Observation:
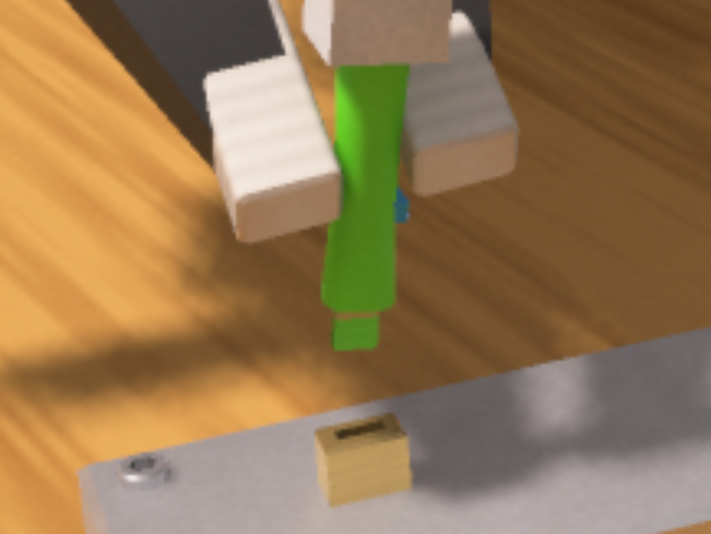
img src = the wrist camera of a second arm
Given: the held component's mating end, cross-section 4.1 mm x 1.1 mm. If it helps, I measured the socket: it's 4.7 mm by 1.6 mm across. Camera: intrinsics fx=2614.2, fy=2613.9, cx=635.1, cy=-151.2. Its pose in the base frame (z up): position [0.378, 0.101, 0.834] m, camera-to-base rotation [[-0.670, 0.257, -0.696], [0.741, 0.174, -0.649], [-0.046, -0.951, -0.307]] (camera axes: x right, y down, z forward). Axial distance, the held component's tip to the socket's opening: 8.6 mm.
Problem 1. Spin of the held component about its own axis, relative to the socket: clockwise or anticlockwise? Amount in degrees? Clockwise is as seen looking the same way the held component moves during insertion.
Can't tell exactly from this view: somewhere between 15° clockwise and 19° anticlockwise. A closer look or another angle would help.
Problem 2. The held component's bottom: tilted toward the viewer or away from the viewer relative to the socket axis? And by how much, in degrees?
Toward, 2°
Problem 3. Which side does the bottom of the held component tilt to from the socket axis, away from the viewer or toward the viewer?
Toward
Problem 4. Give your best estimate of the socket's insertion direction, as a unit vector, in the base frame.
[0.00, 0.00, -1.00]
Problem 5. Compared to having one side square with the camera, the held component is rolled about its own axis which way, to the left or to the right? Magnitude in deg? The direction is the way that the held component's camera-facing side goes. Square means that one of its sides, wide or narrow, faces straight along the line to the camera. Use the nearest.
Can't tell exactly from this view: somewhere between 0° and 34° right. A closer look or another angle would help.
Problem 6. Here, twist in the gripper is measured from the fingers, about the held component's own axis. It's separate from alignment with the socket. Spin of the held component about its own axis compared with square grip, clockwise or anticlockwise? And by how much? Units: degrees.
Hard to tell from this view: somewhere between 23° clockwise and 12° anticlockwise. A closer look or another angle would help.
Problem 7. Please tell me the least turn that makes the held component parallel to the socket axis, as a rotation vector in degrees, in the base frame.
[4, 7, 0]
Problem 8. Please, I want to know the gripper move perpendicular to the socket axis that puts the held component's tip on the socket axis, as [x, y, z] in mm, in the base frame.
[0.1, -0.1, 0.0]
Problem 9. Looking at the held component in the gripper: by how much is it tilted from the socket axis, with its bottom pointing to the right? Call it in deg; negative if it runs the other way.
-8
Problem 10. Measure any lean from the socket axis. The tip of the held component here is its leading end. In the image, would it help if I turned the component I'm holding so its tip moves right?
Yes
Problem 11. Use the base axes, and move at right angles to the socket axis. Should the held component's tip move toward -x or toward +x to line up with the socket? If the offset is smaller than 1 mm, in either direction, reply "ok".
ok
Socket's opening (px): (360, 430)
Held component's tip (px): (353, 347)
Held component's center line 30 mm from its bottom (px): (375, 36)
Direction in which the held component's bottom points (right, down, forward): [-0.09, 0.96, 0.26]
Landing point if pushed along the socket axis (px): (361, 430)
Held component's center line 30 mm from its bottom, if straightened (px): (327, 41)
